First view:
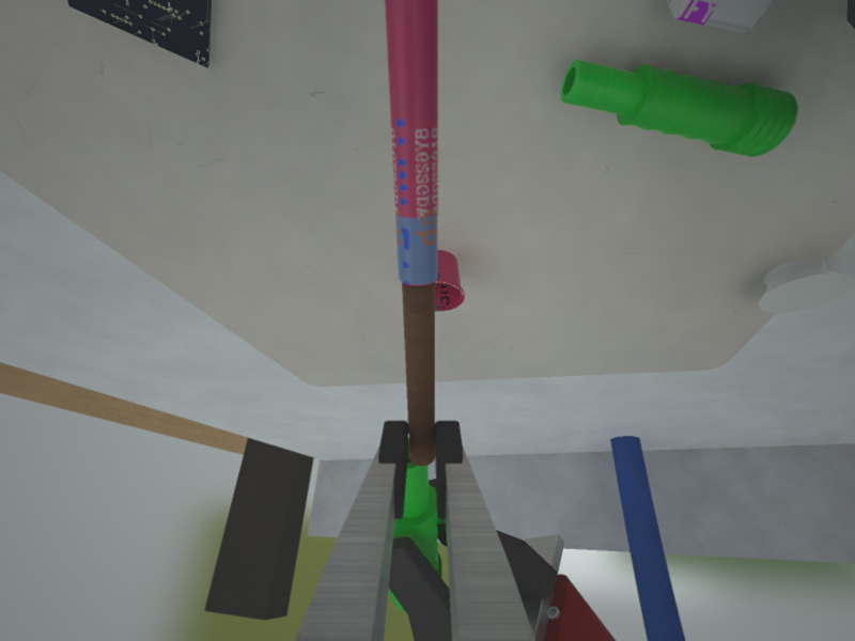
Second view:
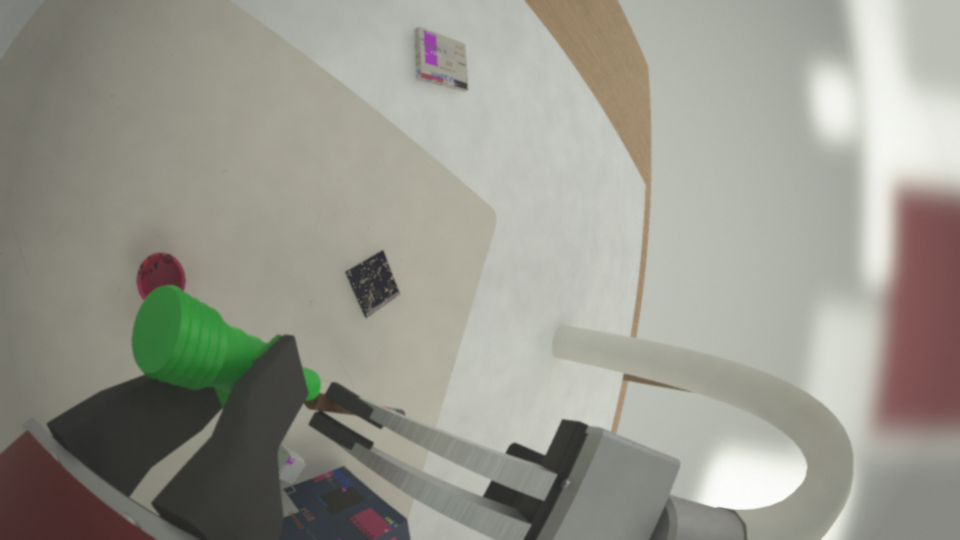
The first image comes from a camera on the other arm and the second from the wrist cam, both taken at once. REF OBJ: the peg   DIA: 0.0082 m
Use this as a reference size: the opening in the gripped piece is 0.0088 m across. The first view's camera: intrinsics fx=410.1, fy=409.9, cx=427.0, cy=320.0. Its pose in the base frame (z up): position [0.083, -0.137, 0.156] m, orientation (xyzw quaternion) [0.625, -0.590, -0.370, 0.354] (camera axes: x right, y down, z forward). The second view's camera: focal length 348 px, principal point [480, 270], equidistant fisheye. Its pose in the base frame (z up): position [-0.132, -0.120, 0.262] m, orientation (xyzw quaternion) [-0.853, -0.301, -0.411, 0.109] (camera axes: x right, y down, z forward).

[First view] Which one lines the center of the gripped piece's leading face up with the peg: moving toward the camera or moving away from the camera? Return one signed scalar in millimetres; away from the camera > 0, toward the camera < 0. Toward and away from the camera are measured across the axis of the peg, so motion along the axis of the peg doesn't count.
-4.3

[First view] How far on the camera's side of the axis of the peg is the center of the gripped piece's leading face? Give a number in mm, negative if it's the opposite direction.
-4.3
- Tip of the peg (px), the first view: [422, 457]
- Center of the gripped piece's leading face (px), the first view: [407, 452]
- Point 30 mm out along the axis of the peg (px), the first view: [423, 518]
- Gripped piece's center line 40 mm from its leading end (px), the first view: [411, 527]
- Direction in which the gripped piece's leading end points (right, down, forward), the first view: [-0.02, -0.87, -0.49]
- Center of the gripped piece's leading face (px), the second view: [307, 384]
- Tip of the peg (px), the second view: [311, 400]
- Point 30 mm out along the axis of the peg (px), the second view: [272, 391]
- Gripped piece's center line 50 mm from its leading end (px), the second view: [231, 359]
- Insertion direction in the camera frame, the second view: [0.01, 0.42, 0.91]
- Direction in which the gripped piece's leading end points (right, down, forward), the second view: [0.03, 0.42, 0.91]
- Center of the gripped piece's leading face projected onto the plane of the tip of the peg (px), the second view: [309, 385]
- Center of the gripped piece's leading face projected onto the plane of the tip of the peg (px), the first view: [407, 448]
